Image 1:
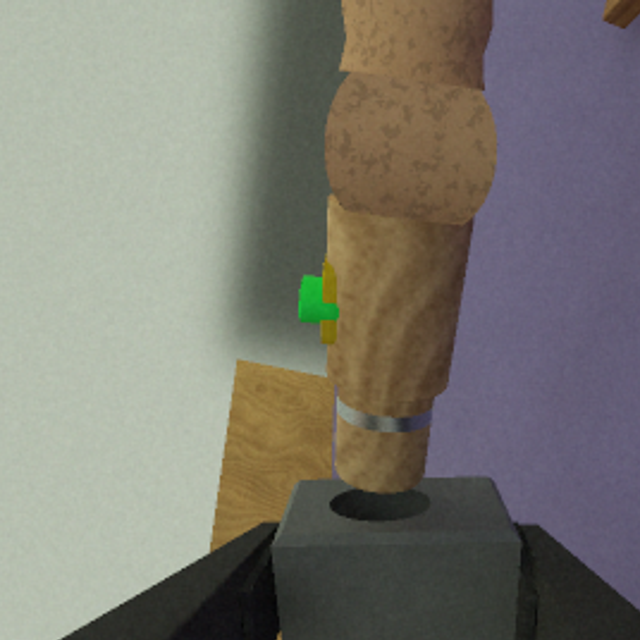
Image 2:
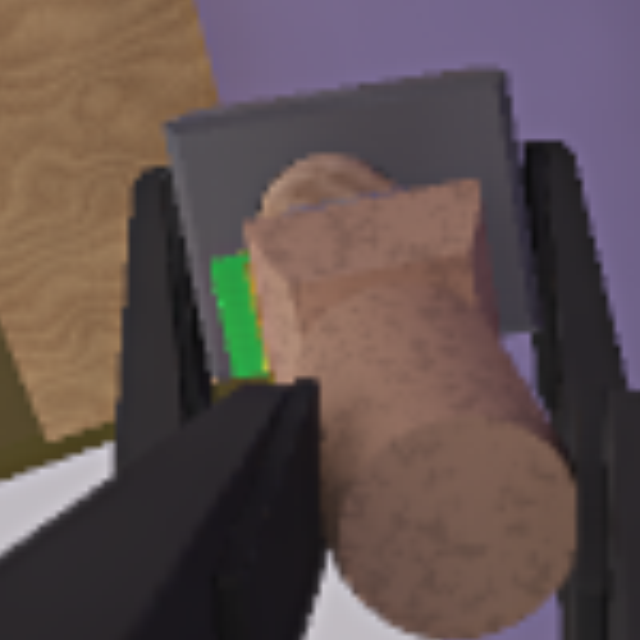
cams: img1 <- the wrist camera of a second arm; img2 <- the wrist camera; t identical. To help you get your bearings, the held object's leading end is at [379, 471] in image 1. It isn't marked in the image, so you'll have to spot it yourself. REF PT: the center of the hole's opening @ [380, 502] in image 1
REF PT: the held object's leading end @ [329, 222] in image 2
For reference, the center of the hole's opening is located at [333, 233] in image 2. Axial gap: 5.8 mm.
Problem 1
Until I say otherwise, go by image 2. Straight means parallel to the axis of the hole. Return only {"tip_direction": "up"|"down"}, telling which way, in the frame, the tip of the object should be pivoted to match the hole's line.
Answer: {"tip_direction": "down"}

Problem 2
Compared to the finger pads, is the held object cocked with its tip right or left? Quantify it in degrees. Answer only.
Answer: 14° left

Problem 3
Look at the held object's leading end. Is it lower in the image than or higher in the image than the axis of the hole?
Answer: higher

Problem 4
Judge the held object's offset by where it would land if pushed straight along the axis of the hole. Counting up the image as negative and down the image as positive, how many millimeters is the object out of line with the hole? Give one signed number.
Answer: -2.0 mm

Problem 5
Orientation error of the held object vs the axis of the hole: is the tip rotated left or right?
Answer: left

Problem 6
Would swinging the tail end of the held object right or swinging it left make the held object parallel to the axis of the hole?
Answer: left

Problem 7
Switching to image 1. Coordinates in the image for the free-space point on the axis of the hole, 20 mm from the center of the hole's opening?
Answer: [377, 403]

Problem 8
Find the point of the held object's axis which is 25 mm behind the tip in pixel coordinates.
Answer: [390, 348]

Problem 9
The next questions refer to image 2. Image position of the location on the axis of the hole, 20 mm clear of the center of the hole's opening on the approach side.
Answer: [329, 251]

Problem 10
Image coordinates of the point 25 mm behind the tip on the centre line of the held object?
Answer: [352, 276]

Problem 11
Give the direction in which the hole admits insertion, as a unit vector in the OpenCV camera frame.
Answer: [-0.07, -0.25, 0.96]

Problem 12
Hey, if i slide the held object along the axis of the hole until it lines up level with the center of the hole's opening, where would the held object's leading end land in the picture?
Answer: [330, 218]

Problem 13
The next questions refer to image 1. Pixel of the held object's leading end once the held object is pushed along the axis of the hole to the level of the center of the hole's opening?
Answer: [380, 499]

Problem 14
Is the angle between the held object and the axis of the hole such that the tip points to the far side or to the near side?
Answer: far side

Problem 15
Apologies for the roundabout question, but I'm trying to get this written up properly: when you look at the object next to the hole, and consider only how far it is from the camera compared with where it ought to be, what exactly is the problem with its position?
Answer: It's too far from the camera

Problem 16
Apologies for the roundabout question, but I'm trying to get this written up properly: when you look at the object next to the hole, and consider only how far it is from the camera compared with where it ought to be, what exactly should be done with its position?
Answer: Move it closer to the camera
